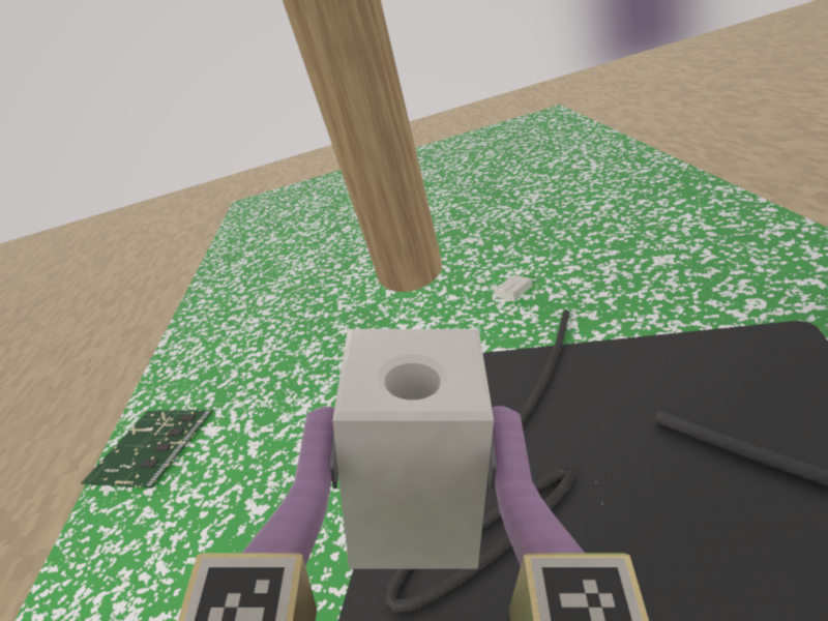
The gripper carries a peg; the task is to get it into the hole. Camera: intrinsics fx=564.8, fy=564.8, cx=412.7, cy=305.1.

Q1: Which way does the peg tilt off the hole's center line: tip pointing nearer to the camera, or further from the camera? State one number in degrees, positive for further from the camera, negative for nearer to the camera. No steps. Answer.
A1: 10

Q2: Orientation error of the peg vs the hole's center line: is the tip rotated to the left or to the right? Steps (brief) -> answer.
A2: Tip at [409, 269]
30 mm back along its center line: [363, 109]
If it were straight, that would be at [409, 91]
The difference has a component of 44.2 px to the left
At about 6.95 px/mm, that's 44.2 / 6.95 = 6.4 mm
Its tail end leans asin(6.4 / 30) = 12° that way, so its tip points to the right
Answer: Right

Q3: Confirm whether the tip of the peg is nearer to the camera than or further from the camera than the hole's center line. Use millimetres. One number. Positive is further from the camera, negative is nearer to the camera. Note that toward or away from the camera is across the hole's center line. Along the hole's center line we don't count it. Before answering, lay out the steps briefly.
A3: Tip at [409, 269], hole at [412, 375]
Gap along the axis ≈ 28.2 mm
Pushed straight in, it lands at [410, 389]
Its miss has a component of 13.5 px nearer to the camera
Scale that way ≈ 3.21 px/mm
Offset = 13.5 / 3.21 = 4.2 mm
Answer: -4.2

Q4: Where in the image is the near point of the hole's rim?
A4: [412, 395]

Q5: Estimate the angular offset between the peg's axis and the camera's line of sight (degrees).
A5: 51°

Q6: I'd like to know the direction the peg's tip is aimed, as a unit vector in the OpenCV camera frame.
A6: [0.21, 0.70, 0.68]

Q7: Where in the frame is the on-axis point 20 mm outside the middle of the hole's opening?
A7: [412, 295]

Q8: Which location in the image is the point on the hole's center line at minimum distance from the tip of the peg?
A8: [412, 257]
